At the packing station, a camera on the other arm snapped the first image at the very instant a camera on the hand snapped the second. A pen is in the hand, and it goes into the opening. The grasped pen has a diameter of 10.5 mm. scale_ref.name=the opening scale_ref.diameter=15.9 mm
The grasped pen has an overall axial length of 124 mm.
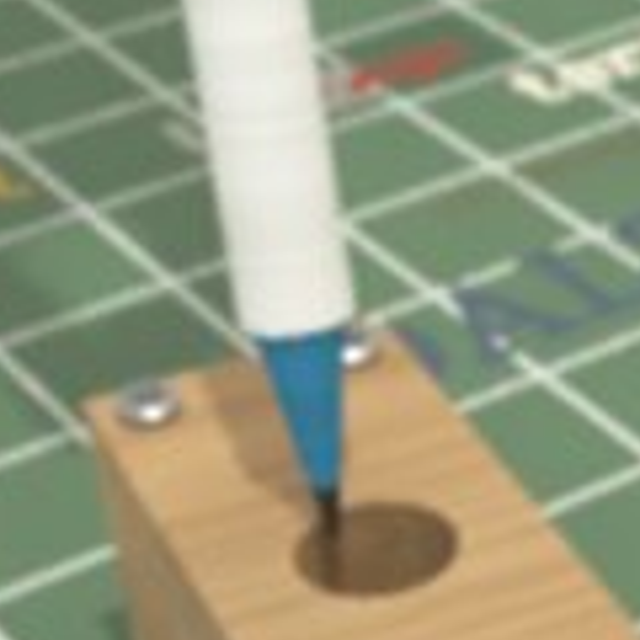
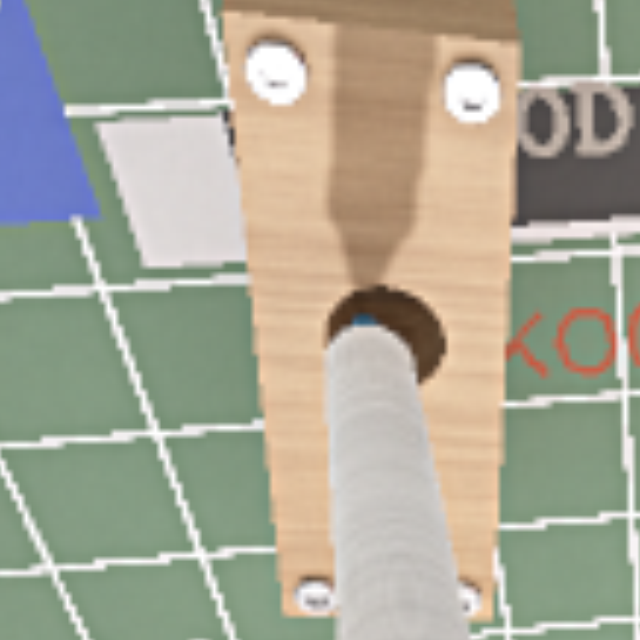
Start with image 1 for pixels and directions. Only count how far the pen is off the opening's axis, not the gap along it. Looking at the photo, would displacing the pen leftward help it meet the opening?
No
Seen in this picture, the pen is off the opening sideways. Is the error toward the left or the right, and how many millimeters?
Toward the left, 4 mm
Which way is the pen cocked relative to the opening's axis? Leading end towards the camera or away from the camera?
Towards
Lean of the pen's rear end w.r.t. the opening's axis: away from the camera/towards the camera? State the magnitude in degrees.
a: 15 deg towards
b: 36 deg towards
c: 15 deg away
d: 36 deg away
c
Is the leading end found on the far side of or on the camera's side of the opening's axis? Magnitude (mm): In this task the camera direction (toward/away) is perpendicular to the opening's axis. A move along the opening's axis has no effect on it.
Far side, 3 mm
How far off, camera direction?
3 mm too far from the camera.
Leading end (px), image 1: (334, 536)
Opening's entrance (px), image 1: (376, 548)
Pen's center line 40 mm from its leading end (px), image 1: (265, 126)
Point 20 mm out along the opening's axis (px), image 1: (351, 371)
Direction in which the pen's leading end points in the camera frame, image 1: [0.08, 0.92, 0.39]
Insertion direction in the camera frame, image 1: [0.02, 0.80, 0.60]
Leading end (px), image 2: (362, 315)
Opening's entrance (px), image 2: (386, 340)
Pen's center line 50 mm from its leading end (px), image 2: (380, 454)
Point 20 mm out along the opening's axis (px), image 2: (385, 425)
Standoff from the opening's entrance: 0 mm
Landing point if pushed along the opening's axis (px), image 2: (362, 314)
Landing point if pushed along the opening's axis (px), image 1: (334, 538)
